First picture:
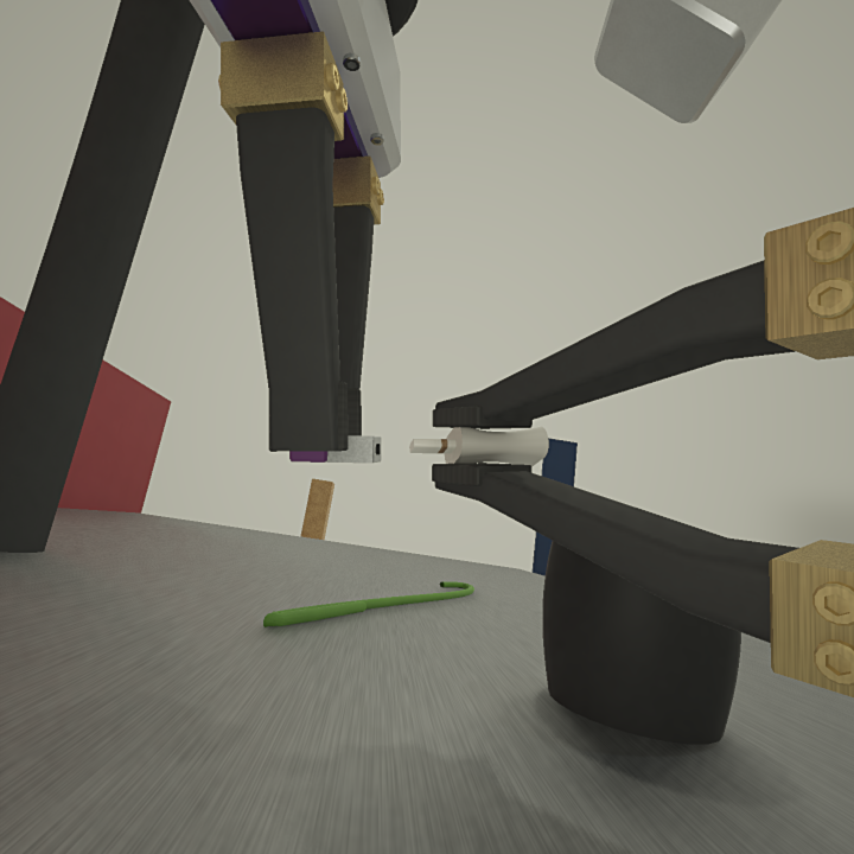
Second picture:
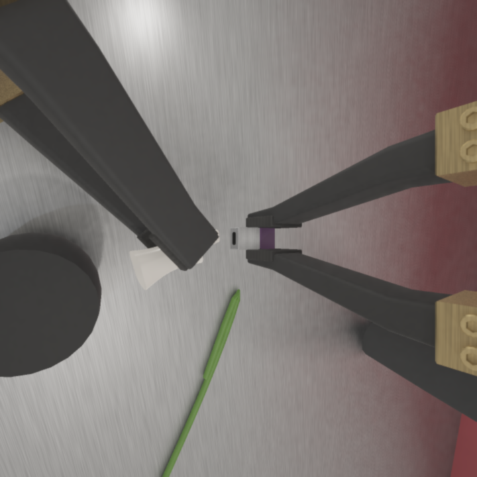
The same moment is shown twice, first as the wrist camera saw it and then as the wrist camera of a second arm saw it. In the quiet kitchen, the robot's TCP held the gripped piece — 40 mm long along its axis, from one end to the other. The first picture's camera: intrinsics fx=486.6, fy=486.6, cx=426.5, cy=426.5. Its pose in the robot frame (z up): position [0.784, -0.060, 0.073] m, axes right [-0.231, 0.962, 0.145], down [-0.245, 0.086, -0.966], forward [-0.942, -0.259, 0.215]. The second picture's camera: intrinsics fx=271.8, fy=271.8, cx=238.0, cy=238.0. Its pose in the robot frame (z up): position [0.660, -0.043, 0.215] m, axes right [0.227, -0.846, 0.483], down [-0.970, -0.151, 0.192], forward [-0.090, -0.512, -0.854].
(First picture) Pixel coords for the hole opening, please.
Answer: [377, 449]
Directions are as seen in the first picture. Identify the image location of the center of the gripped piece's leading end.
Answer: [411, 446]
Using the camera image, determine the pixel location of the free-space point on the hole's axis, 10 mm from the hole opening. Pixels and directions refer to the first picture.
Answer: [410, 449]
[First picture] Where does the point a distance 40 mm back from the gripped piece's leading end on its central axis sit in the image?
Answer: [533, 447]
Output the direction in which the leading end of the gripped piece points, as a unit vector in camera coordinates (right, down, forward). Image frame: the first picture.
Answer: [-0.97, -0.02, -0.26]
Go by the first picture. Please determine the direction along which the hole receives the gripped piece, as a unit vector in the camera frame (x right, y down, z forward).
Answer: [-0.99, -0.01, 0.11]
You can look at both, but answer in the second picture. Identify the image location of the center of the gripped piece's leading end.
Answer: [217, 235]
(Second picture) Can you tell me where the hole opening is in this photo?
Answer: [234, 238]
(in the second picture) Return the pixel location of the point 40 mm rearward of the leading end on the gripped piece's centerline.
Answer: [138, 270]
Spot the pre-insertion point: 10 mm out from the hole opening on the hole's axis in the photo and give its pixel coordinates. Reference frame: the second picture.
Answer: [217, 238]
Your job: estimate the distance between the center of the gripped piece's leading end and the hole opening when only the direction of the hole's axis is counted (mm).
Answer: 10.5 mm
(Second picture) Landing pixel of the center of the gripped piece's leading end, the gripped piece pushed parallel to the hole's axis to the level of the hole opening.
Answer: [235, 235]
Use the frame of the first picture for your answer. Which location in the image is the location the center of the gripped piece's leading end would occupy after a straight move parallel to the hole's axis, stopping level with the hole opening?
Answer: [377, 445]
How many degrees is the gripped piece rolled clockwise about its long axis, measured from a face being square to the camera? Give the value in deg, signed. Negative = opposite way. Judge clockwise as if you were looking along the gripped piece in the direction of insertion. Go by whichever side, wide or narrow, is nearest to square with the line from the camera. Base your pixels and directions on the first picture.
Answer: 22
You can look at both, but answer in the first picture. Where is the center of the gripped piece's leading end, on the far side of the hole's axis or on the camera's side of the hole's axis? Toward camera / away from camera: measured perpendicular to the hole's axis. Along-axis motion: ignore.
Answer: camera's side
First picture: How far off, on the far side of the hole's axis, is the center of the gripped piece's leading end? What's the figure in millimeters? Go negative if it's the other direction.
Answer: -1.4
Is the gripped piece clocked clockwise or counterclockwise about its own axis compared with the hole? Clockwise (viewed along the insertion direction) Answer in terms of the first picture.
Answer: clockwise
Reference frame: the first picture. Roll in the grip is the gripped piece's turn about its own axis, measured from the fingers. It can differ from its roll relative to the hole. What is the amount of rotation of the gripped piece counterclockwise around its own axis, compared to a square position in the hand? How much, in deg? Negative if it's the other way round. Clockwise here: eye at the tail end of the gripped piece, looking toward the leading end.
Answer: -22
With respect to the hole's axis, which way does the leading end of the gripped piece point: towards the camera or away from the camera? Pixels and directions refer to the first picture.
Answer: towards
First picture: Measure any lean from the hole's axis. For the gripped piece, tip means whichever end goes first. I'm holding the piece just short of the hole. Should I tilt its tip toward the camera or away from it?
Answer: Away from the camera.
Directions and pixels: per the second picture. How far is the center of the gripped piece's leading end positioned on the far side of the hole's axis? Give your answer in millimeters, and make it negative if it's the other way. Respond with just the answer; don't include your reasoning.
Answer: -1.1
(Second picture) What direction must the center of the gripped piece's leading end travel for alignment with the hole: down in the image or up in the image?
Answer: down
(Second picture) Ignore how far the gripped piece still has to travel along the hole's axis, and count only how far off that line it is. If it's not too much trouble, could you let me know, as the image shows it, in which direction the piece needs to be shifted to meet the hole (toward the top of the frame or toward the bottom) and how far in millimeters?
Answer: Toward the bottom of the frame, 1.4 mm
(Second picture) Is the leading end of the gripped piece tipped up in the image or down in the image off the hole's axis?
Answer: up
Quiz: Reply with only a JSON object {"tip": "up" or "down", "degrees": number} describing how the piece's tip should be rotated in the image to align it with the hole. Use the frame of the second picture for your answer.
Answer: {"tip": "down", "degrees": 21}
